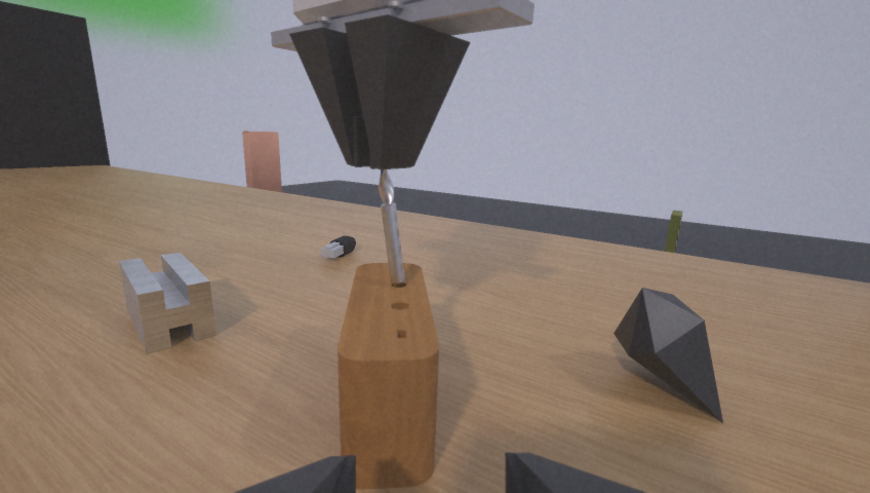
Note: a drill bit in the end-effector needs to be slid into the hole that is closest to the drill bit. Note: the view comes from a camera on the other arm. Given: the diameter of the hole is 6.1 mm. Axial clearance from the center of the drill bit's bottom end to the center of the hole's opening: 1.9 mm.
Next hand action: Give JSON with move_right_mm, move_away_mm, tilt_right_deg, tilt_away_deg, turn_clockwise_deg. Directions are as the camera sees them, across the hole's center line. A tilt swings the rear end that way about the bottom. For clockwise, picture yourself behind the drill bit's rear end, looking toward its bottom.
{"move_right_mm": 0.3, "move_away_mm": 2.0, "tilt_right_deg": 8, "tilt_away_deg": -4, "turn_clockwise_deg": 0}
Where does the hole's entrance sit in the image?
[398, 284]
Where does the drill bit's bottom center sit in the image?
[398, 282]
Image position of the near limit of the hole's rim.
[398, 287]
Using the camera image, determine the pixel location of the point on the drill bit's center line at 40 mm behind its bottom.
[385, 180]
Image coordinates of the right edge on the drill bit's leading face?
[403, 281]
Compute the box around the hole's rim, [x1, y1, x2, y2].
[391, 282, 406, 287]
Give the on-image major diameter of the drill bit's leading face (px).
12 px
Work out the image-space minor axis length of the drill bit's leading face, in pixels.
3 px
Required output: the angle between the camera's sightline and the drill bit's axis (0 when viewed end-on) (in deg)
74°
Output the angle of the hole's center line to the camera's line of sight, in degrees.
69°
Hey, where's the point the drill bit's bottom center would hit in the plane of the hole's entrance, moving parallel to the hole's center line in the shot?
[398, 286]
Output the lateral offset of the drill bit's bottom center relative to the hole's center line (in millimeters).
2.0 mm
